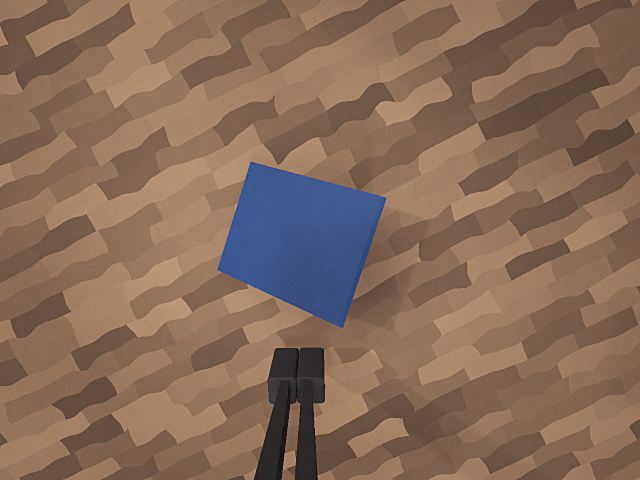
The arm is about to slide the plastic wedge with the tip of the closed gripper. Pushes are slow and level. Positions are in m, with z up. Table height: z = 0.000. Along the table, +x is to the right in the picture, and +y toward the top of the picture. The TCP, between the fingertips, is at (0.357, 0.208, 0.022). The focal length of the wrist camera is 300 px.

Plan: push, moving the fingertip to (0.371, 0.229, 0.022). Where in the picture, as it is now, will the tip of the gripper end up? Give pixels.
(329, 311)

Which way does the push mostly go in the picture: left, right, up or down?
up

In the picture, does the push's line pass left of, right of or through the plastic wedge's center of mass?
Right of it

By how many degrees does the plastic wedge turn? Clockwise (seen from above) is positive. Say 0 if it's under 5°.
-11

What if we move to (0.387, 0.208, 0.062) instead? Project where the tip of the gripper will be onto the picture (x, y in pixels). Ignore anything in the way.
(387, 418)
